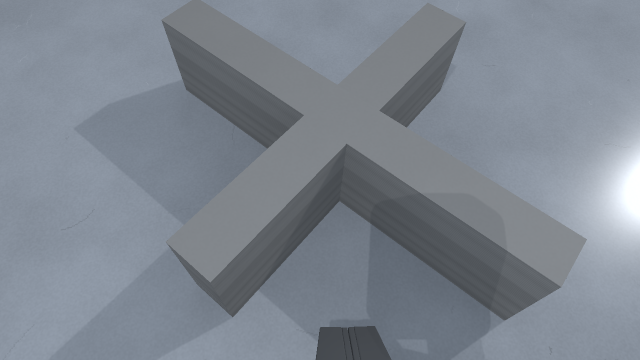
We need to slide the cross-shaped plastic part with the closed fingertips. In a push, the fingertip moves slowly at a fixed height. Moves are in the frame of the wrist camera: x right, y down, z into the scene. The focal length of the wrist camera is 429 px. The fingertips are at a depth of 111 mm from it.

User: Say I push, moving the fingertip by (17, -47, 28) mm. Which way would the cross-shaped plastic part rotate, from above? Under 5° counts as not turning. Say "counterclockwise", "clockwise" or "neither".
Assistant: counterclockwise

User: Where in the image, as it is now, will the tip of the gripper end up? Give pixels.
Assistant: (395, 171)

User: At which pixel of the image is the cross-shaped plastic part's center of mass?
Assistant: (338, 146)
